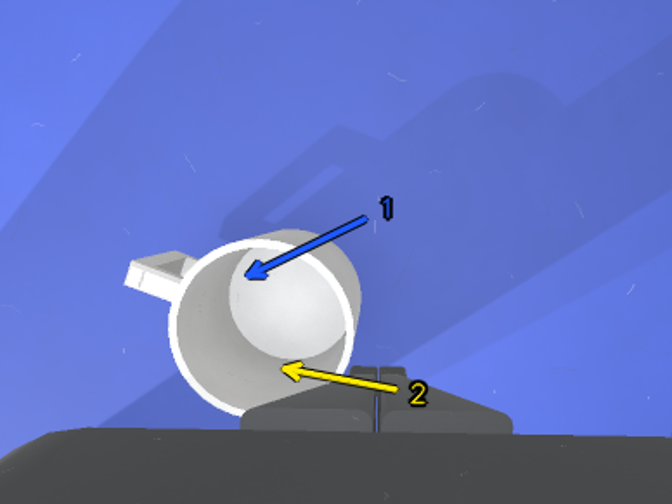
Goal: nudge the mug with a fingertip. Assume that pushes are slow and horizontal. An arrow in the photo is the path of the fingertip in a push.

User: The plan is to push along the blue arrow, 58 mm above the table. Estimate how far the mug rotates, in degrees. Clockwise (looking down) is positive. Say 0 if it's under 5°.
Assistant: -31
